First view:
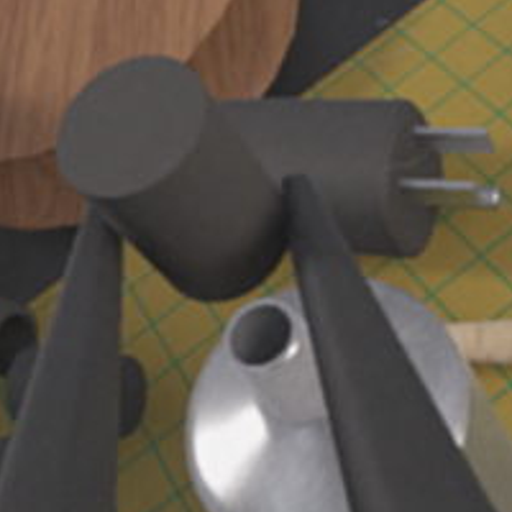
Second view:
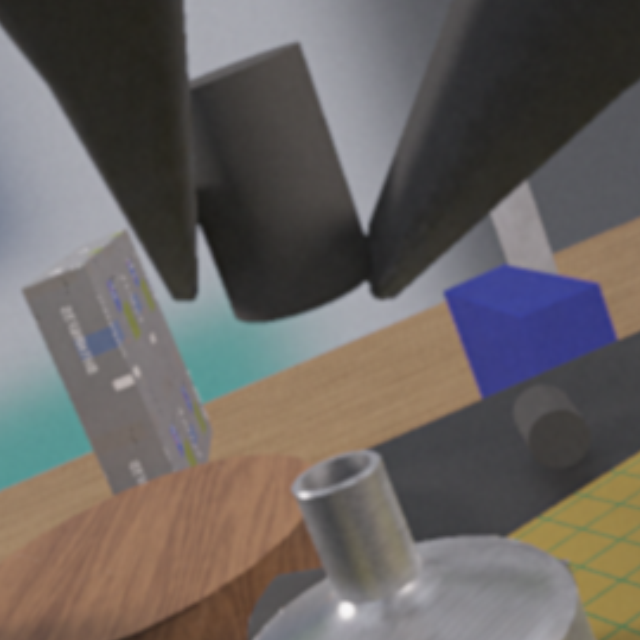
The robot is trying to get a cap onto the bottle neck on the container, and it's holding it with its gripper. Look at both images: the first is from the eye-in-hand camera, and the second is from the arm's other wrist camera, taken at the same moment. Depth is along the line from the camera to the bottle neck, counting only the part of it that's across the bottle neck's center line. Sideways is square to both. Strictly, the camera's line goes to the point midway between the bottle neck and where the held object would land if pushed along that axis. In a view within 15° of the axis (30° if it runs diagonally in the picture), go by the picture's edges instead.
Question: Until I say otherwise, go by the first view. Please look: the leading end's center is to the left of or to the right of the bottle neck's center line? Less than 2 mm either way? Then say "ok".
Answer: right
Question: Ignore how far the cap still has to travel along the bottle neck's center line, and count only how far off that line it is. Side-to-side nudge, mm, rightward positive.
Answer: -4 mm
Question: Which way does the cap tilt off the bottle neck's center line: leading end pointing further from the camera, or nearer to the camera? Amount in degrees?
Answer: further, 6°
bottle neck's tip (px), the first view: (260, 334)
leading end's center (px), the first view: (224, 237)
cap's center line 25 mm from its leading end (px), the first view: (131, 126)
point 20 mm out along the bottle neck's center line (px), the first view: (194, 253)
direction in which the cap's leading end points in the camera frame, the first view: [0.41, 0.57, 0.72]
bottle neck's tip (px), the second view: (335, 471)
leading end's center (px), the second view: (305, 291)
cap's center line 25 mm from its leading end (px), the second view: (226, 76)
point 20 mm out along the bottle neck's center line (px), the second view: (271, 314)
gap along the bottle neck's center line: 21 mm
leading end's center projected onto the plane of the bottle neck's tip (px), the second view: (370, 457)
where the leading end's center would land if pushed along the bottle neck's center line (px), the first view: (291, 324)
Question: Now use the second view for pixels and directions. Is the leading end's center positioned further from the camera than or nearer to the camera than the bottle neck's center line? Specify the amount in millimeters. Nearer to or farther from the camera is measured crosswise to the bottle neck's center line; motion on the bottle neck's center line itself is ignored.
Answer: 0 mm
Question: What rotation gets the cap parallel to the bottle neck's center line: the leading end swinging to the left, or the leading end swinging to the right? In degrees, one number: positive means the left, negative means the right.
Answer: -1
